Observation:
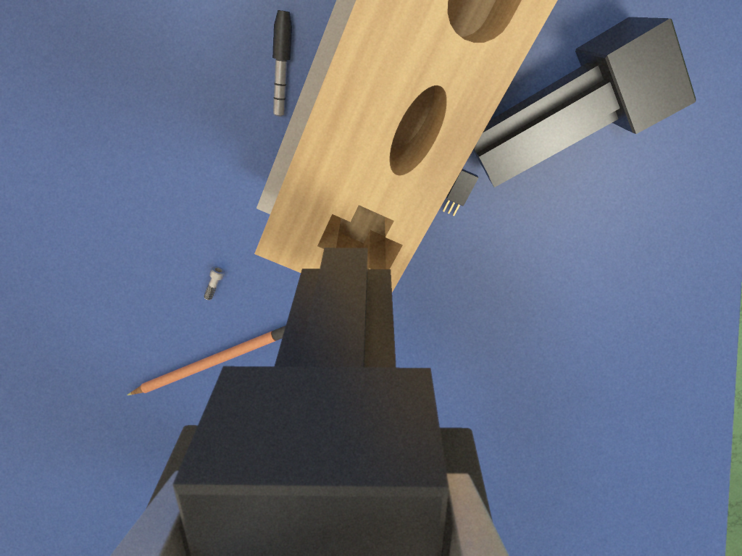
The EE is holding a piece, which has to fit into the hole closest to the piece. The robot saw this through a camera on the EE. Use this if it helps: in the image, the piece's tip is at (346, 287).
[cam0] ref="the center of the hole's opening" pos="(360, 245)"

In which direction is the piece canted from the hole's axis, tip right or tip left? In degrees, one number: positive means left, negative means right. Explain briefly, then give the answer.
Tip at (346, 287)
50 mm back along its center line: (336, 380)
If it were straight, that would be at (336, 380)
The difference has a component of 0.0 px left
At about 3.82 px/mm, that's 0.0 / 3.82 = 0.0 mm
Its tail end leans asin(0.0 / 50) = 0° that way
Answer: 0
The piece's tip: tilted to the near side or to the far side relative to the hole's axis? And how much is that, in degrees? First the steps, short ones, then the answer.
If it were straight, the piece would be seen about 29° from end-on
It's seen about 29° from end-on
Its tail end leans 29 - 29 = 0°
Answer: 0°
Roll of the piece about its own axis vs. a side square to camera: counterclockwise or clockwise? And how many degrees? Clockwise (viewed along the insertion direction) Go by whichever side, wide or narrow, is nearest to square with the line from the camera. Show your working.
Across its tip, its midline runs from (303, 287) to (390, 287)
Square to the camera, that would run from (303, 282) to (389, 291)
So it's rolled about 6° counterclockwise
Answer: Counterclockwise, 6°
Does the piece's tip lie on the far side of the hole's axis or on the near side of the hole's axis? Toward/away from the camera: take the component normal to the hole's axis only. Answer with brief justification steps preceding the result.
Tip at (346, 287), hole at (360, 245)
Gap along the axis ≈ 34.3 mm
Pushed straight in, it lands at (351, 246)
Its miss has a component of 1.9 px to the far side
Scale that way ≈ 2.23 px/mm
Offset = 1.9 / 2.23 = 0.9 mm
Answer: Far side
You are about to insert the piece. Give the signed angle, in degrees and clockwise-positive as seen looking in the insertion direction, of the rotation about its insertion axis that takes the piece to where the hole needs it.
+25°
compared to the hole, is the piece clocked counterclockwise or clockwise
counterclockwise
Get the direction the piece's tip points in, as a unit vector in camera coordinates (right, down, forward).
[0.01, -0.47, 0.88]
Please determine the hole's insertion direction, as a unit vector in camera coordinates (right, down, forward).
[0.01, -0.47, 0.88]
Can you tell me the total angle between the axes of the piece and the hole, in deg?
0°
